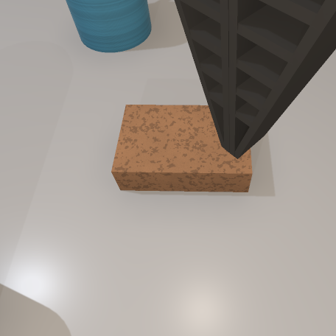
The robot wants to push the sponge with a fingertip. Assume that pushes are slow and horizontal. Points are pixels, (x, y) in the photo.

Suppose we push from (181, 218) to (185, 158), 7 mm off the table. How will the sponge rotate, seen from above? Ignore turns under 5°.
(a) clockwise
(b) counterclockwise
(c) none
c
